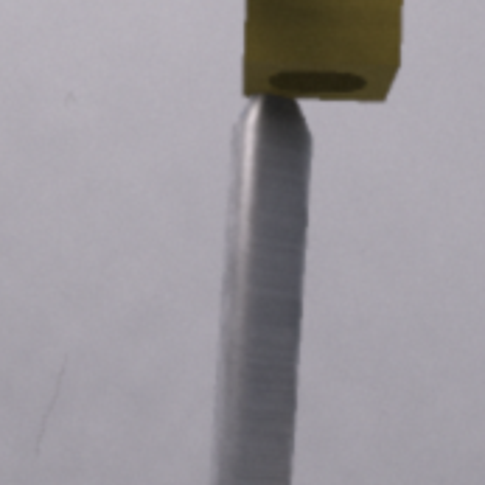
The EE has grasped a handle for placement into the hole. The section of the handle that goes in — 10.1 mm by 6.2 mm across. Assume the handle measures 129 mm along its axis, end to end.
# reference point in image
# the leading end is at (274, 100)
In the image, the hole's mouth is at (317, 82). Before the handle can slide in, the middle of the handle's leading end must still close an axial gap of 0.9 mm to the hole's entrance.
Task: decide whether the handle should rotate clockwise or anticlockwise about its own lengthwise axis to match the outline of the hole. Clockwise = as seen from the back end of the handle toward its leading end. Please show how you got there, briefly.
Across its leading end, its midline runs from (252, 95) to (296, 105)
Matched to the hole, that would run from (248, 99) to (300, 102)
So it's rolled about 30° clockwise
Final answer: anticlockwise
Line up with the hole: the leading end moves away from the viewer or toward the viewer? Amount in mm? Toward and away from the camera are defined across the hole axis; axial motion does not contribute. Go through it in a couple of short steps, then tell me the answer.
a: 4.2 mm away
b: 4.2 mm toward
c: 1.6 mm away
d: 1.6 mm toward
Leading end at (274, 100), hole at (317, 82)
Gap along the axis ≈ 0.9 mm
Pushed straight in, it lands at (274, 93)
Its miss has a component of 11.9 px away from the viewer
Scale that way ≈ 2.81 px/mm
Offset = 11.9 / 2.81 = 4.2 mm
Final answer: b
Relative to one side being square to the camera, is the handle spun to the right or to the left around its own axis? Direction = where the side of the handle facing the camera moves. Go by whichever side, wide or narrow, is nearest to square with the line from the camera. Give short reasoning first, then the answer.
Across its leading end, its midline runs from (252, 95) to (296, 105)
Square to the camera, that would run from (248, 99) to (300, 102)
So it's rolled about 31° to the right
Final answer: right
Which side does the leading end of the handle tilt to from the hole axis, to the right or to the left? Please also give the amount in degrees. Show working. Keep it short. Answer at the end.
Leading end at (274, 100)
30 mm back along its center line: (258, 356)
If it were straight, that would be at (263, 357)
The difference has a component of 5.5 px to the left
At about 8.64 px/mm, that's 5.5 / 8.64 = 0.6 mm
Its back end leans asin(0.6 / 30) = 1° that way, so its leading end points to the right
Final answer: right, 1 degree
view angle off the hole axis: 72 degrees
